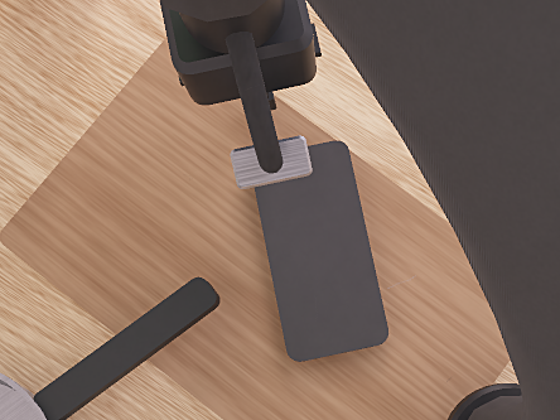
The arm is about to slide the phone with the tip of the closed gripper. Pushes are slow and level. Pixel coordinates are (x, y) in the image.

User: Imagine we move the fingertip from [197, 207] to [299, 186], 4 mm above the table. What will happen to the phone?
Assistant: It slides, and turns clockwise by about 20° (seen from above).

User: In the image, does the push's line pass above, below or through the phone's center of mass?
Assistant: Above it

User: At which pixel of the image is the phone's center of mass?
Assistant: [318, 249]

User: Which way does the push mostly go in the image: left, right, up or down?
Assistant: right
